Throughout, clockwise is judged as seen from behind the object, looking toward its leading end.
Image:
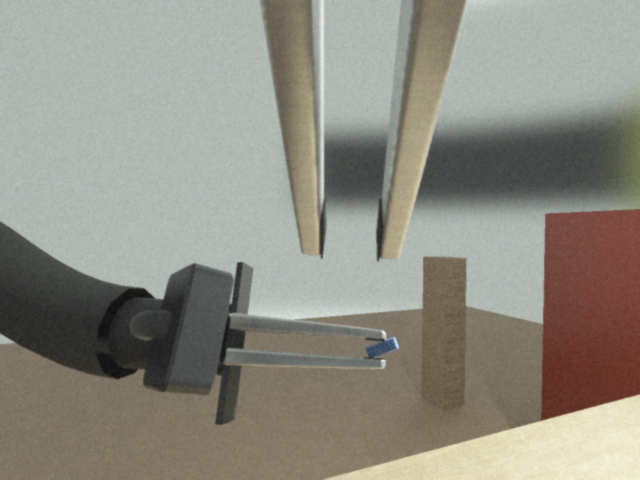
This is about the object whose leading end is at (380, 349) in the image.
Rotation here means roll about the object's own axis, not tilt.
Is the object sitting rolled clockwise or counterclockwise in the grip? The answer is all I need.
clockwise
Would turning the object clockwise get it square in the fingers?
no
